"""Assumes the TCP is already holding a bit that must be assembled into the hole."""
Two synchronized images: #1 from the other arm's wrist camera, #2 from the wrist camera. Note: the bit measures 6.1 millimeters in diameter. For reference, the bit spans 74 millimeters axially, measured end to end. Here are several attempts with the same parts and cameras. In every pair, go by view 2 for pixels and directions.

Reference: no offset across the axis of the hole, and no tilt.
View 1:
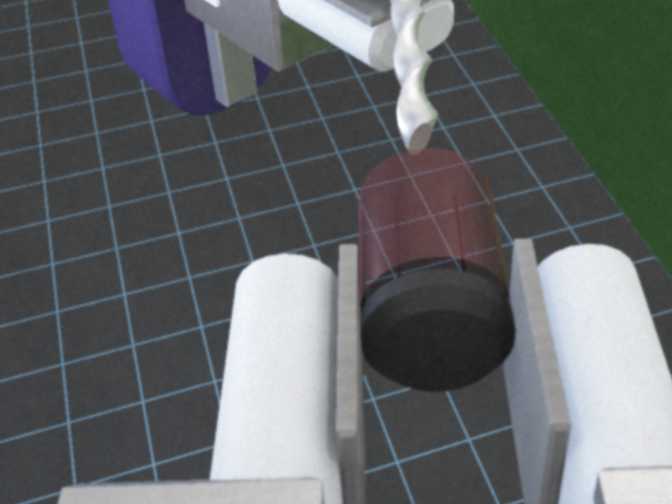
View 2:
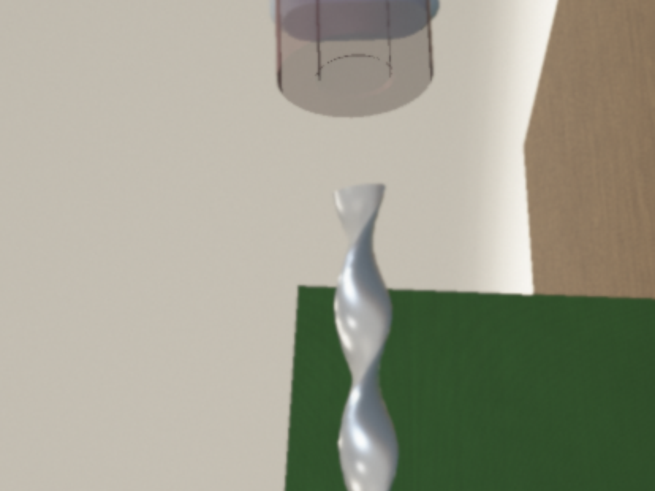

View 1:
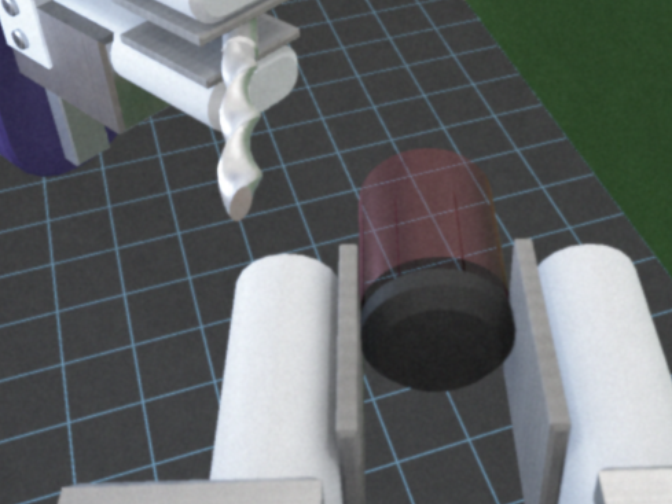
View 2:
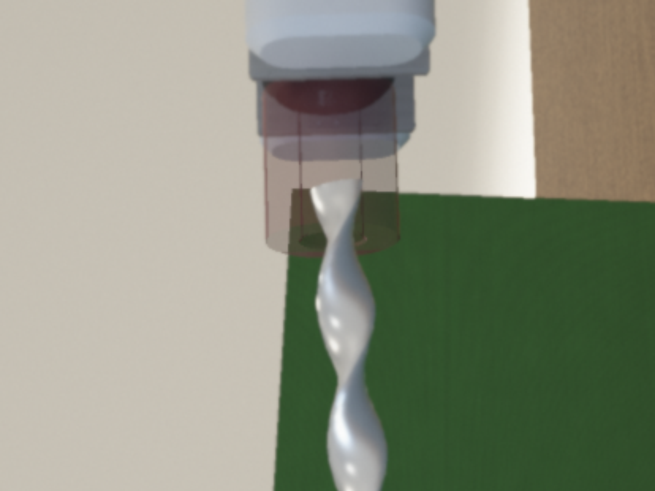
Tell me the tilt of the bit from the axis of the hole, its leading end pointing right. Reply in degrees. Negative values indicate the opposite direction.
-3
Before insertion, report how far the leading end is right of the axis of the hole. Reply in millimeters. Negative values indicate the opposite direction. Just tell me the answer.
0.6
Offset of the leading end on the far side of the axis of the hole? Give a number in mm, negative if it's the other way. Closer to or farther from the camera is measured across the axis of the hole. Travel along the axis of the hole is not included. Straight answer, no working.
-24.5
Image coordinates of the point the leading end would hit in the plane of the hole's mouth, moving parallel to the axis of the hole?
(336, 181)
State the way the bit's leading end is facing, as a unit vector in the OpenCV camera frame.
[-0.07, -0.98, 0.18]

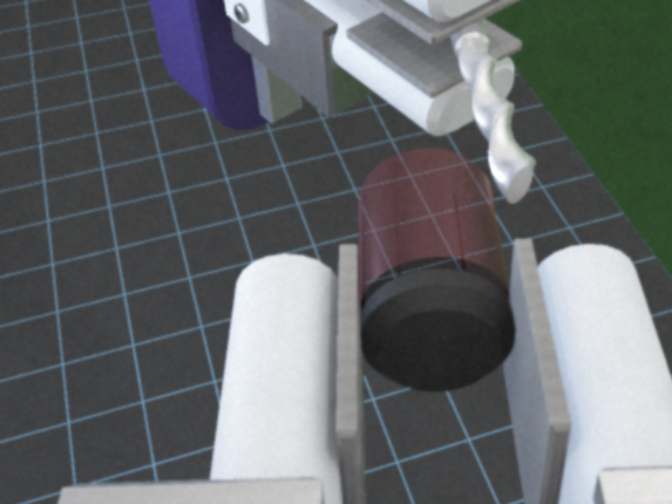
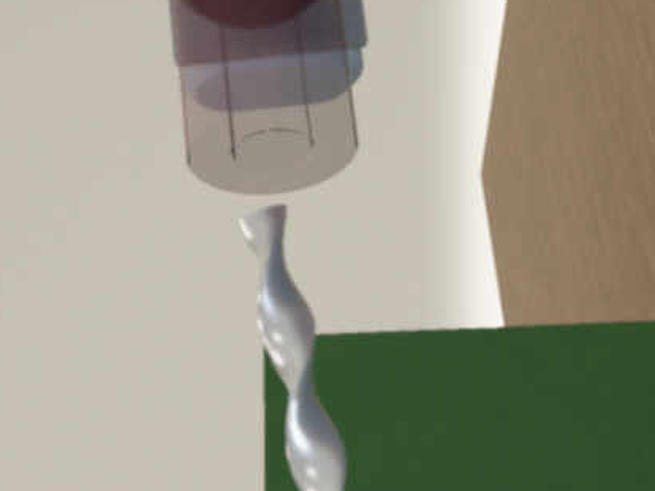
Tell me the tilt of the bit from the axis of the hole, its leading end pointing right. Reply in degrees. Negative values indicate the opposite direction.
-6
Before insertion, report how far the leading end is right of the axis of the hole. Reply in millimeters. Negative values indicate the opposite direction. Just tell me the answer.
-1.8
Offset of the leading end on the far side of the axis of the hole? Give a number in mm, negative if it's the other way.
12.4
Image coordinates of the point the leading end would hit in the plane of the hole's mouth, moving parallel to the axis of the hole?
(262, 210)
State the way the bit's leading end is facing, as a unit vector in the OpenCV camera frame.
[-0.21, -0.93, 0.29]

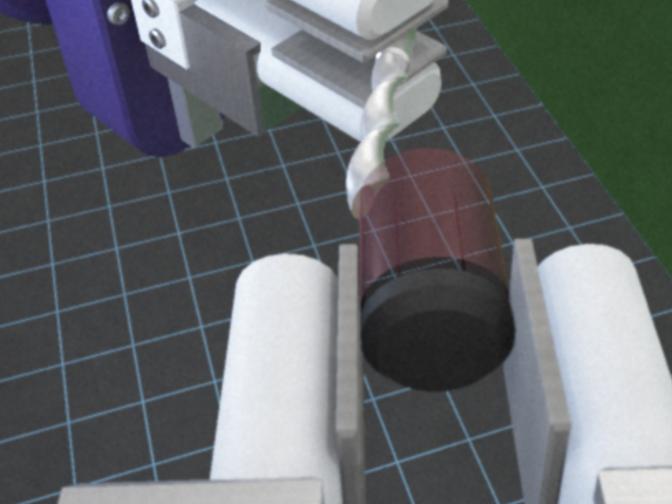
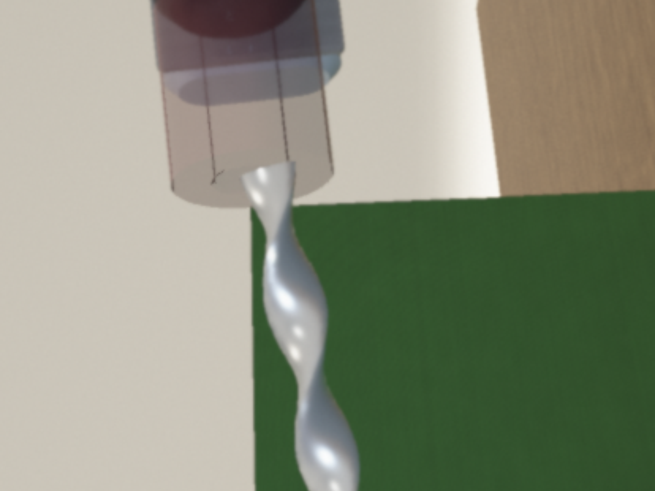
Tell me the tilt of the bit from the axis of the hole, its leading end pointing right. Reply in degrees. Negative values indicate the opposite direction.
-6
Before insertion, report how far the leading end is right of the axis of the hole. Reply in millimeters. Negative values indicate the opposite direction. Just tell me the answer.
1.6
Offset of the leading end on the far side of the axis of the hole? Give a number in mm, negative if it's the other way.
-8.3
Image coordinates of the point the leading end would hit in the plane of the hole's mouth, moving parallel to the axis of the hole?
(265, 149)
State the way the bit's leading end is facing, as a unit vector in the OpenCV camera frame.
[-0.21, -0.98, -0.02]

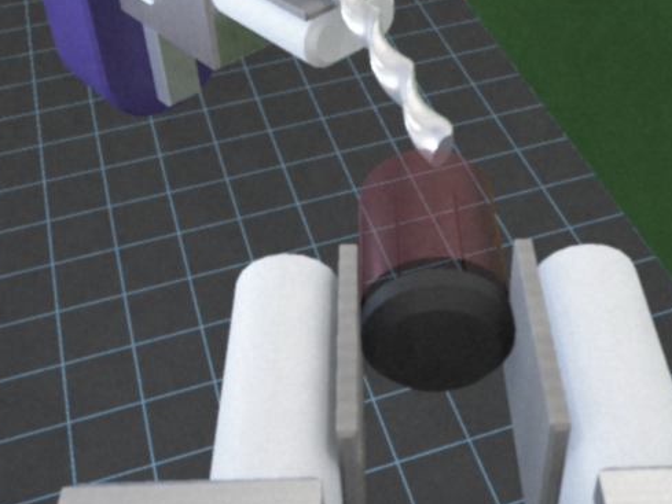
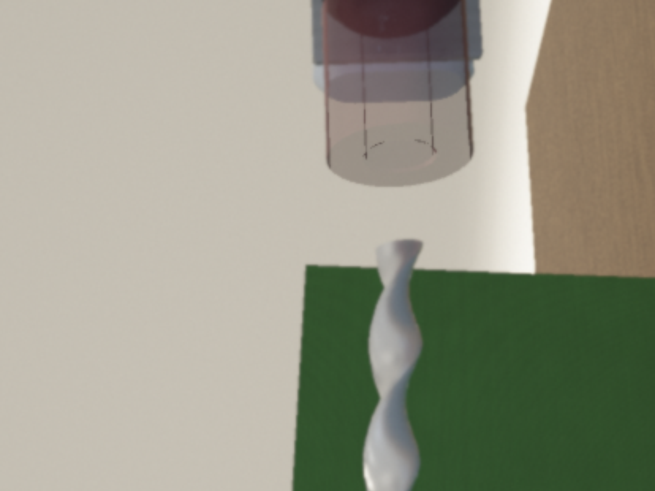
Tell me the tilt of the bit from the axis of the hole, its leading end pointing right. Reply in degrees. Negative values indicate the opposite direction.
3
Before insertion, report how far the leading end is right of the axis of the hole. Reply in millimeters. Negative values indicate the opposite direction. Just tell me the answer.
-0.5
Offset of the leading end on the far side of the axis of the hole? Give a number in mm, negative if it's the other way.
3.0
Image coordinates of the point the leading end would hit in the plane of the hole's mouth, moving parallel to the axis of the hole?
(395, 168)
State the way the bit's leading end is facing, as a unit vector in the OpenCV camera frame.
[0.07, -0.88, 0.47]
